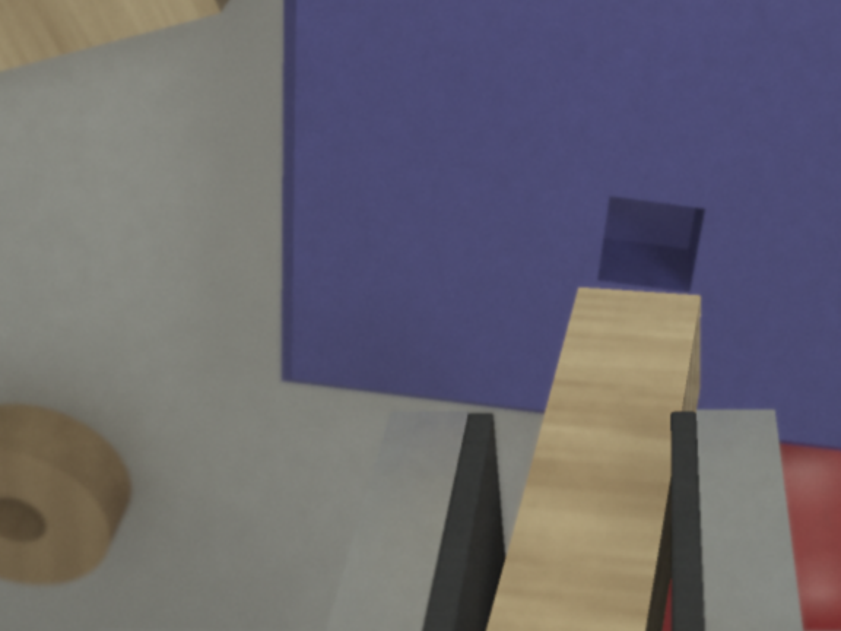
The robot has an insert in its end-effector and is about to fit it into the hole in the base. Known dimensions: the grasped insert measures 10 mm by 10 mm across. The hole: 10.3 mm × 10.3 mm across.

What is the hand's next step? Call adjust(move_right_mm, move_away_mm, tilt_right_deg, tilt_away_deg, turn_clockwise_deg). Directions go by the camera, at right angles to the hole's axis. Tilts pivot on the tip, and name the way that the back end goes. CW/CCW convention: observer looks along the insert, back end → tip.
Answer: adjust(0.8, 9.2, 7, -11, 9)

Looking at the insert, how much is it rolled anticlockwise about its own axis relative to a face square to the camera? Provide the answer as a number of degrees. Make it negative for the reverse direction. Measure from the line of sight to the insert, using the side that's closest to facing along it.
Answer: 10

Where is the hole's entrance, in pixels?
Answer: (650, 245)

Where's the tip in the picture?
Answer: (640, 337)

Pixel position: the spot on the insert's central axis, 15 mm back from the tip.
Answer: (613, 468)

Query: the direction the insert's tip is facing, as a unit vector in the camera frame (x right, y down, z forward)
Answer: [0.14, -0.66, 0.73]

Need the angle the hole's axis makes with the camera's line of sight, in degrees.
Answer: 27 deg

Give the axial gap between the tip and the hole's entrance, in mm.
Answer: 35 mm

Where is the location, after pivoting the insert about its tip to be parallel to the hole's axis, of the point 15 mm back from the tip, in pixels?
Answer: (638, 440)

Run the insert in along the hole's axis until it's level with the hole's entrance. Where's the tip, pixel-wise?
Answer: (644, 167)

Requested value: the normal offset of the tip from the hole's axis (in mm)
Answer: 9 mm
